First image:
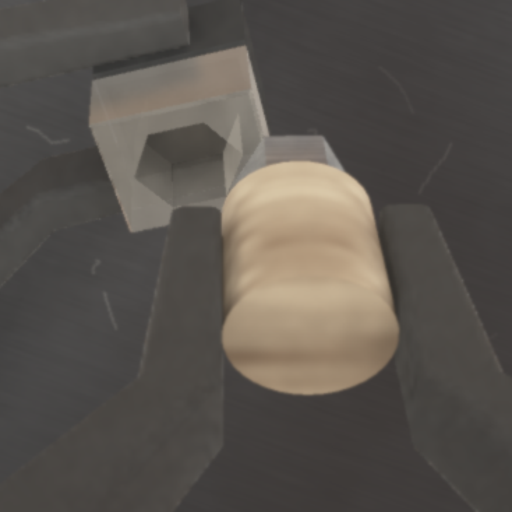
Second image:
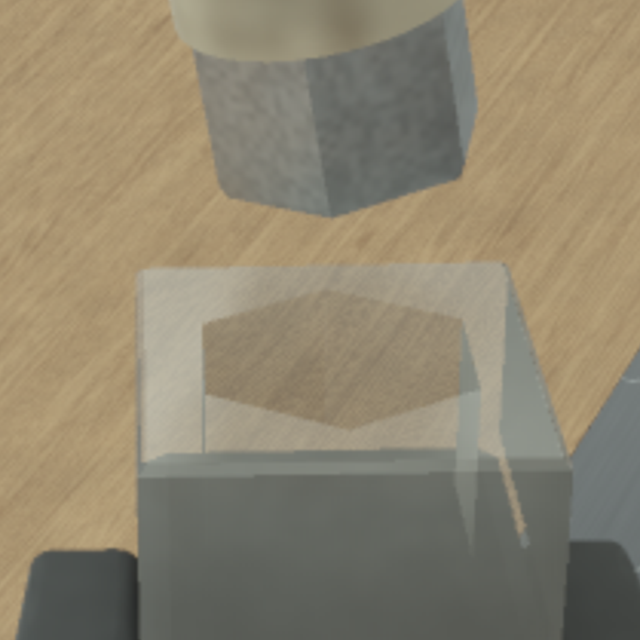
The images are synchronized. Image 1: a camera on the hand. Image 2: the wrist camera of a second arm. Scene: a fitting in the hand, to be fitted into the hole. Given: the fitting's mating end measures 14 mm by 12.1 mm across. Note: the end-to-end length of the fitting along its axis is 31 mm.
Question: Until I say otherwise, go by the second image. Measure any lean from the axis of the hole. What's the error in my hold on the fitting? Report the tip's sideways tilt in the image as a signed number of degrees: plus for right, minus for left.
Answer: 10°
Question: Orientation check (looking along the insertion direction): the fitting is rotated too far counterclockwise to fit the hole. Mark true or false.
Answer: False
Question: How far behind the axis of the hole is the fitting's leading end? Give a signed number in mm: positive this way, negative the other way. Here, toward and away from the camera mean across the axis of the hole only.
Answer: 13
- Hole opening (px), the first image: (188, 166)
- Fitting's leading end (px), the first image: (292, 177)
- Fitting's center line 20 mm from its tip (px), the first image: (302, 271)
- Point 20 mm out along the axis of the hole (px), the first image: (192, 277)
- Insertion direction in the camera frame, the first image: [-0.03, -0.62, 0.78]
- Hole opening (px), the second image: (337, 355)
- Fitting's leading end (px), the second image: (352, 159)
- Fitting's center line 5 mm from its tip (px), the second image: (336, 67)
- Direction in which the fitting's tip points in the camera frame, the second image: [0.19, 0.87, 0.45]
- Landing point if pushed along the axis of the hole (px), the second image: (350, 241)
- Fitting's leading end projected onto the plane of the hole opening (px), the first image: (288, 154)
